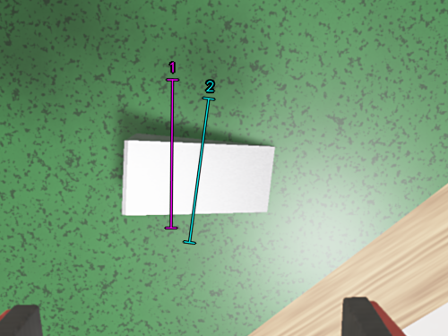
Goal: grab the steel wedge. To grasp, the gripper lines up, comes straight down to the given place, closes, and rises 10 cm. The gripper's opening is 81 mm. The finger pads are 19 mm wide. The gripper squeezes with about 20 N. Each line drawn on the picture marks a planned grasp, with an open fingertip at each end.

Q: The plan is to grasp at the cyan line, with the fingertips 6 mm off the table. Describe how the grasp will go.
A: It's held firmly, and lifts cleanly.
